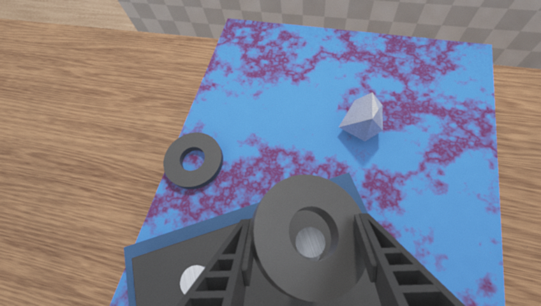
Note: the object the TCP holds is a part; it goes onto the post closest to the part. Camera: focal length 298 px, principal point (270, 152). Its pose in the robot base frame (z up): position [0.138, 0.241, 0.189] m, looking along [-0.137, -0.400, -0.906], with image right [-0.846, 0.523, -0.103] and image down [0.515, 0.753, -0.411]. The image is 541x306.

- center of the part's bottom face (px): (307, 235)
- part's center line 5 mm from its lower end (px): (312, 233)
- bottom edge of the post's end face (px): (311, 257)
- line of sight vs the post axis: 8°
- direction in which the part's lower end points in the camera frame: [-0.27, 0.41, 0.87]
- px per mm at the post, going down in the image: 2.1

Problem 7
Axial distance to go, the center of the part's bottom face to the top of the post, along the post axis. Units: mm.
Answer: Can't tell exactly from nearly end-on: about 14 to 30 mm. A side view would settle it.
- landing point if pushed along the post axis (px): (307, 241)

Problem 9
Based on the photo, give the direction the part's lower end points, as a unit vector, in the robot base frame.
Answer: [0.32, -0.19, -0.93]

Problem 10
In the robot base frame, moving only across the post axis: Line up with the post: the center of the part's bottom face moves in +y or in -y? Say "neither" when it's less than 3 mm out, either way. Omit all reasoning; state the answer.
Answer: neither

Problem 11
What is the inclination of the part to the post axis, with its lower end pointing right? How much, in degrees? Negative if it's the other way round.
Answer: -22

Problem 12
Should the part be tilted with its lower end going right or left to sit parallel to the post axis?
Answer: right

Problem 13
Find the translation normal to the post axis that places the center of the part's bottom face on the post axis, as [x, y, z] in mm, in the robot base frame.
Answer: [-1.2, 1.0, 0.0]

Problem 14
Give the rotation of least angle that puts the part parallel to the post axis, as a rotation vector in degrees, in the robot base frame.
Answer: [11, 19, 0]
